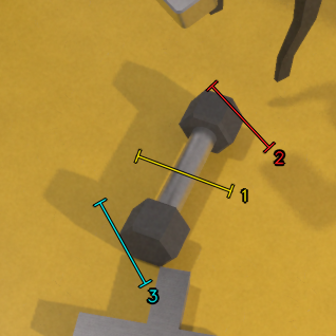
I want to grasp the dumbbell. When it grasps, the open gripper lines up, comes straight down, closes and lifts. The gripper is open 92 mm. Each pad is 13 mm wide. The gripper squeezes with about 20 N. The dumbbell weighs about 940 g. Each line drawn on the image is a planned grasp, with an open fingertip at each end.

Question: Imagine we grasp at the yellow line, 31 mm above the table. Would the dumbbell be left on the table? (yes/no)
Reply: yes
